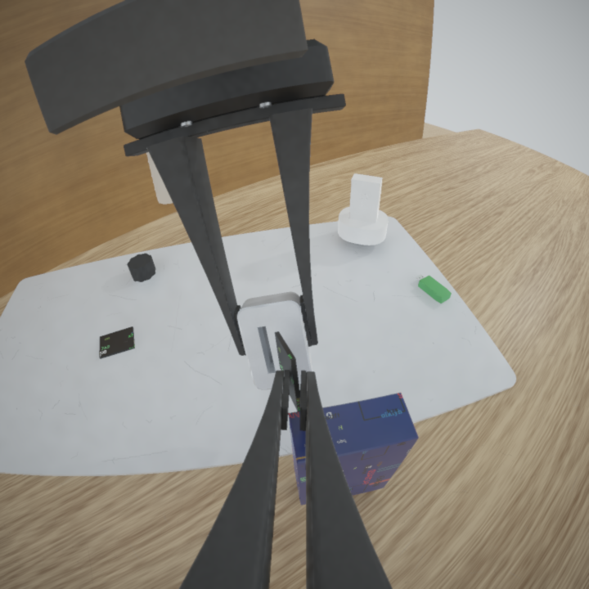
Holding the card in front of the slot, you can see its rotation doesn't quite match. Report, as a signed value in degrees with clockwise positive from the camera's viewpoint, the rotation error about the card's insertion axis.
+3 degrees

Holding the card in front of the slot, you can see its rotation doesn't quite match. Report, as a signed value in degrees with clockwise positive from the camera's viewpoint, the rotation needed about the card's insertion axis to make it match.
-3 degrees

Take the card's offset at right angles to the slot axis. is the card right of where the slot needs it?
yes

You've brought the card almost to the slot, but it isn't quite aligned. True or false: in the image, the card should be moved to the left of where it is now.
True

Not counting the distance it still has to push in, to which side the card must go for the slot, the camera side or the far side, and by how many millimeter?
To the far side, 4.0 mm.

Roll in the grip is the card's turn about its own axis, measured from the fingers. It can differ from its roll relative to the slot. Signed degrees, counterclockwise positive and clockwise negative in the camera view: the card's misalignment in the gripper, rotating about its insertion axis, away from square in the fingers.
9°

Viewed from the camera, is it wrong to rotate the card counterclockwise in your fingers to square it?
Yes

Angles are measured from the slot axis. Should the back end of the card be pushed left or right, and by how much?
Left, 15°

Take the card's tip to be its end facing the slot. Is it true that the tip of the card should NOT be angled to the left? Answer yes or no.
yes

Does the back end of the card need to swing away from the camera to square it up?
Yes
